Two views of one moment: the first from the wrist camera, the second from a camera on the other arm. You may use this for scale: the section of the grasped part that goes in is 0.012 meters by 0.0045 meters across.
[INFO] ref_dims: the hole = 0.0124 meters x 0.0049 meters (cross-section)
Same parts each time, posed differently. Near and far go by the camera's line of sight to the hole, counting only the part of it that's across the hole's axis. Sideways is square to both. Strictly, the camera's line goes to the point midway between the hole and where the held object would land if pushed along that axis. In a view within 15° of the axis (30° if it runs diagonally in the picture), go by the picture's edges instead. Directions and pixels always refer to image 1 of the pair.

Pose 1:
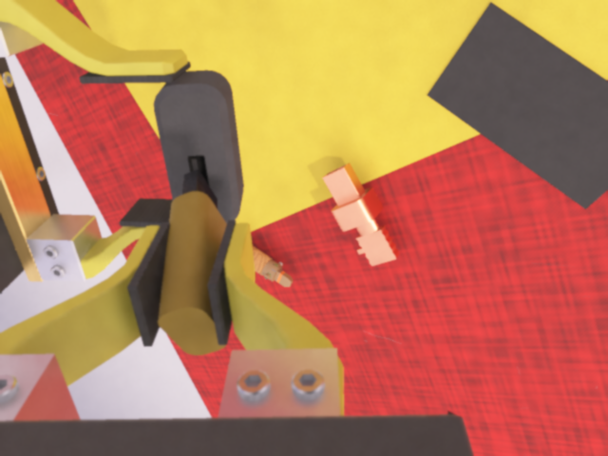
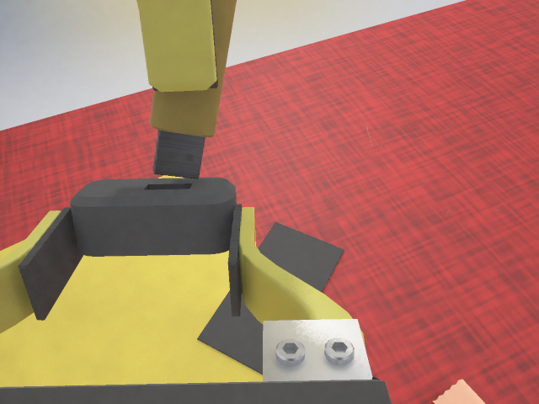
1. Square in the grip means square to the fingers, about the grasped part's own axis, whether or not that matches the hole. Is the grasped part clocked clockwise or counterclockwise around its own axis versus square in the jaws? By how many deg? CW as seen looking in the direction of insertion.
17° counterclockwise
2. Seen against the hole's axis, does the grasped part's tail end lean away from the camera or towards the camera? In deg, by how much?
9° away
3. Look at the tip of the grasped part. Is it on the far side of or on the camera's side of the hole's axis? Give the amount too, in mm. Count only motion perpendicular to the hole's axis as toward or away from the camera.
1.6 mm to the far side
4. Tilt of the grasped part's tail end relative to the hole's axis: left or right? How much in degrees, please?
10° right
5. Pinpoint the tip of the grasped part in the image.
(201, 186)
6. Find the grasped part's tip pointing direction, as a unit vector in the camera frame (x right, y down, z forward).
[-0.12, -0.68, 0.72]

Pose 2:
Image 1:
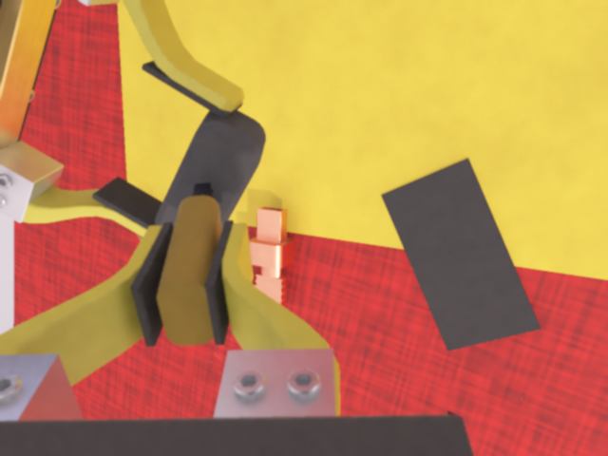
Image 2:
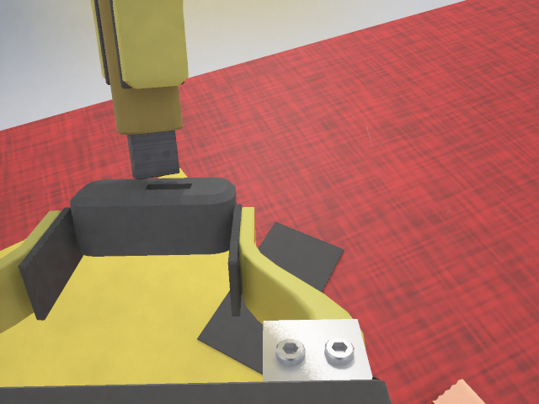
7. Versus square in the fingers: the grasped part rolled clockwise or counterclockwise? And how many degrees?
0°
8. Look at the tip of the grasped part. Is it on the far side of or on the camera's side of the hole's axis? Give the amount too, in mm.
3.2 mm to the camera's side
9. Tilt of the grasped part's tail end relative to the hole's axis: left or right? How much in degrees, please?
6° right
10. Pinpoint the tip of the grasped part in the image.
(205, 201)
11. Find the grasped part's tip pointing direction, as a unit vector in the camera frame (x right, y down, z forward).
[-0.09, -0.51, 0.85]

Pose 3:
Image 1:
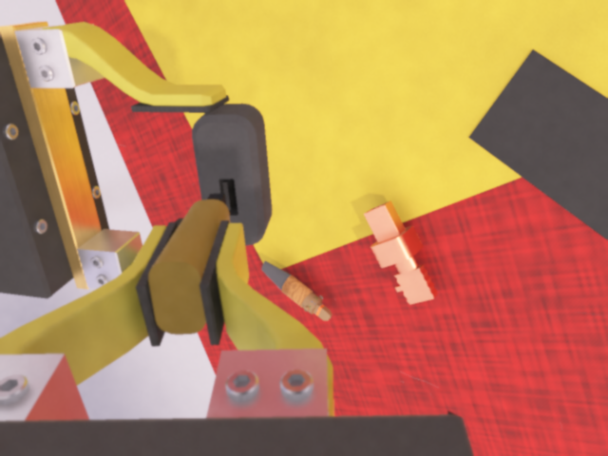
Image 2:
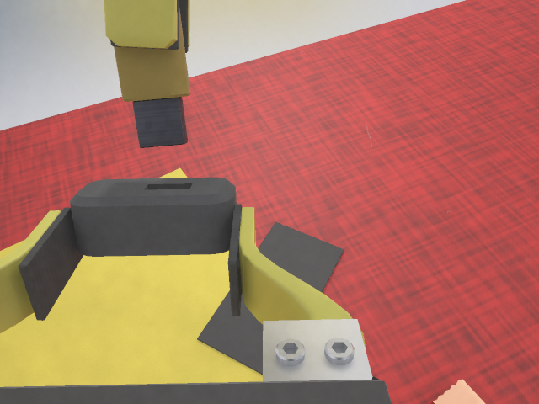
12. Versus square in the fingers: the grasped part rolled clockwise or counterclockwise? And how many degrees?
0°
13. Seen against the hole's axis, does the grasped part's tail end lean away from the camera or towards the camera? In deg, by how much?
6° towards
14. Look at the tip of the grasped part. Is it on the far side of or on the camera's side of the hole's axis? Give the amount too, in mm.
0.1 mm to the camera's side
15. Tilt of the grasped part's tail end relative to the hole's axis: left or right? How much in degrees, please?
2° right
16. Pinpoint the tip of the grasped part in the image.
(219, 212)
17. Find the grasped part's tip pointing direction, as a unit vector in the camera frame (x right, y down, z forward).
[0.02, -0.38, 0.93]

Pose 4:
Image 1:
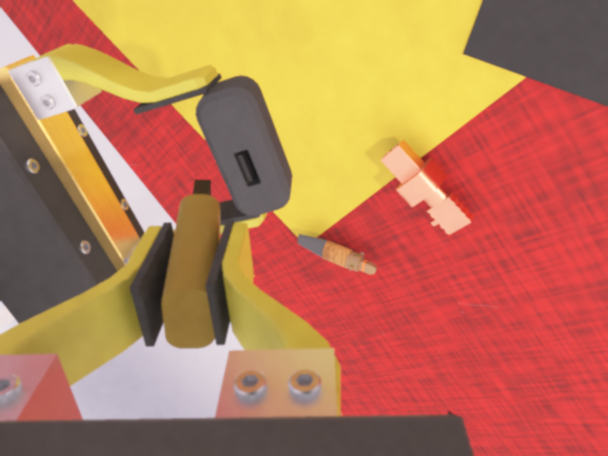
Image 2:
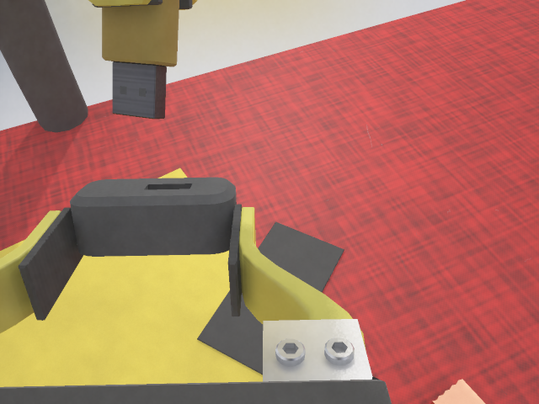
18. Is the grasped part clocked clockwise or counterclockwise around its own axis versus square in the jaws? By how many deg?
7° clockwise
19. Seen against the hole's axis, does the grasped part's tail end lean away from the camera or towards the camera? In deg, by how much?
1° away
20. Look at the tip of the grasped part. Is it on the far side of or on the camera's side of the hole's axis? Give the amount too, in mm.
3.9 mm to the far side
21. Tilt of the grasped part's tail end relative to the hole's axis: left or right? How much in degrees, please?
8° right
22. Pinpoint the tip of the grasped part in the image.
(203, 197)
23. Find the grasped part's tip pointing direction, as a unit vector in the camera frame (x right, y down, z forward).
[-0.10, -0.56, 0.82]
